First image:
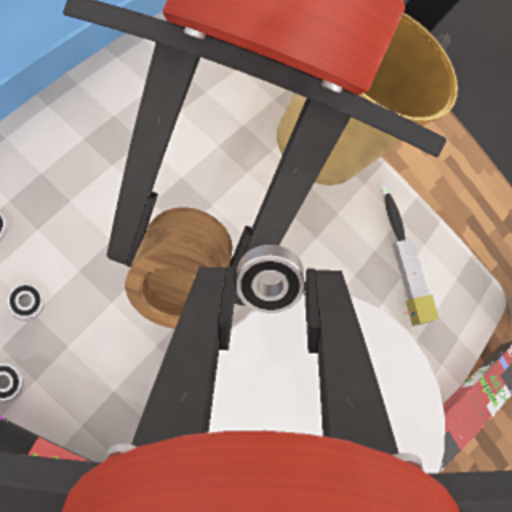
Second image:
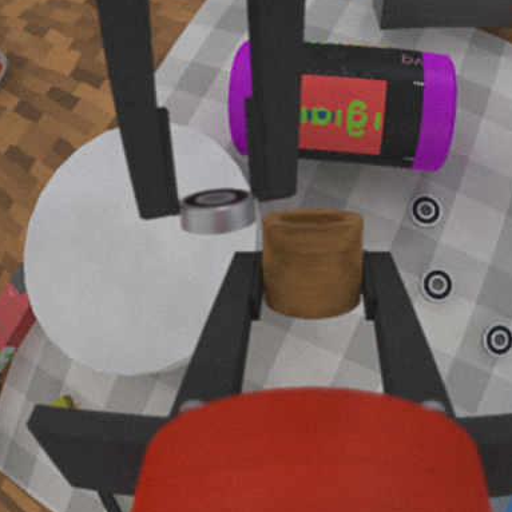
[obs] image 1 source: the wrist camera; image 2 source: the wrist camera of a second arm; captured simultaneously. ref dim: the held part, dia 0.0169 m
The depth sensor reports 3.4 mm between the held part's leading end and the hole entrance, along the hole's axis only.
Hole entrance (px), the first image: (172, 294)
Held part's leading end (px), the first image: (270, 274)
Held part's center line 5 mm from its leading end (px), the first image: (270, 285)
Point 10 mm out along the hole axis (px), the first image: (164, 319)
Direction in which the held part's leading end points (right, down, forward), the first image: [0.07, -0.61, 0.79]
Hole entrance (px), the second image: (312, 217)
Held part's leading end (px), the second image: (218, 221)
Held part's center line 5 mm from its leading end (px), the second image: (216, 199)
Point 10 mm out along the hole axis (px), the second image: (312, 179)
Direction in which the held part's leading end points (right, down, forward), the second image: [0.03, 0.89, 0.45]
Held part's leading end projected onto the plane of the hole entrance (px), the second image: (219, 236)
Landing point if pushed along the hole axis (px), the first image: (271, 265)

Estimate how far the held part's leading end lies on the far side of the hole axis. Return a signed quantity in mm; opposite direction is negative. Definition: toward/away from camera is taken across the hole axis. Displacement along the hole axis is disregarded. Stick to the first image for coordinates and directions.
-18.1

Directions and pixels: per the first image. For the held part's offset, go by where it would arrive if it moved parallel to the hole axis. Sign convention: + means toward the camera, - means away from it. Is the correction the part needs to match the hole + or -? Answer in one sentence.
The correction is -.

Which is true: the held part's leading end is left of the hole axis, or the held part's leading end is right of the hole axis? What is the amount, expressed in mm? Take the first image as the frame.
Right, 23.8 mm

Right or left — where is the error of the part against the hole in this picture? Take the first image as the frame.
Right

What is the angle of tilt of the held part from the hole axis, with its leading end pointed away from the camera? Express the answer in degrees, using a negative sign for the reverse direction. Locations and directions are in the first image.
8

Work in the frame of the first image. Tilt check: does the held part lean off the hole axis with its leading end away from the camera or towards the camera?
Away

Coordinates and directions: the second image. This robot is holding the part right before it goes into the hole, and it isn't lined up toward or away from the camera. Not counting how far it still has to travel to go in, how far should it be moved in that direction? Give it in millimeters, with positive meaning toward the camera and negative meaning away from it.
-19.2 mm

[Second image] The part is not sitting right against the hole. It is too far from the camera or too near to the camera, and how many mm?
Too near to the camera, by 19.2 mm.
